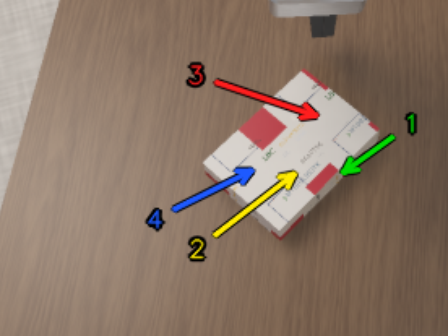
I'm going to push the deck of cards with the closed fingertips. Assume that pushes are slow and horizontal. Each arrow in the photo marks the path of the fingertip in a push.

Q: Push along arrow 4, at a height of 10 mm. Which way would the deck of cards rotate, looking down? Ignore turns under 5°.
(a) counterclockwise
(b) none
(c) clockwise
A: b
